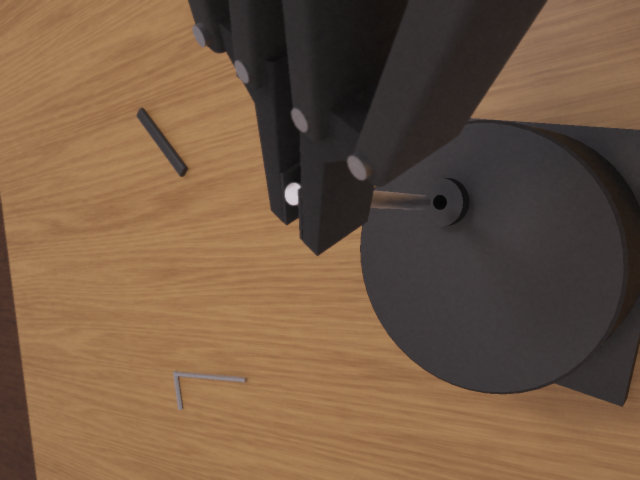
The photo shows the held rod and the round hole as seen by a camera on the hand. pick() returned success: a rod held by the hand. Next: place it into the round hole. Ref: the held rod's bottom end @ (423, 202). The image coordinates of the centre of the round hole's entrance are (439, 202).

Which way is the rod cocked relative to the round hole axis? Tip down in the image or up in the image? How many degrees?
3.6 deg down

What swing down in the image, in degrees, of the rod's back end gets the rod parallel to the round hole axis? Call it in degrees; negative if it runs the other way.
3.6

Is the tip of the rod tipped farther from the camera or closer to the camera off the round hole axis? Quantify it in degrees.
3.7 deg farther
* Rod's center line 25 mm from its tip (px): (389, 200)
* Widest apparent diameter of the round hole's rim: 15 px
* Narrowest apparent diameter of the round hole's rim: 14 px
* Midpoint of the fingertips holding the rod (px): (318, 215)
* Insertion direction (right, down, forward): [0.62, -0.09, 0.78]
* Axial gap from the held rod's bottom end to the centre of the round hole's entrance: 13 mm
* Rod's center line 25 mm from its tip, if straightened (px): (385, 205)
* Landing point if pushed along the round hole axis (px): (440, 201)
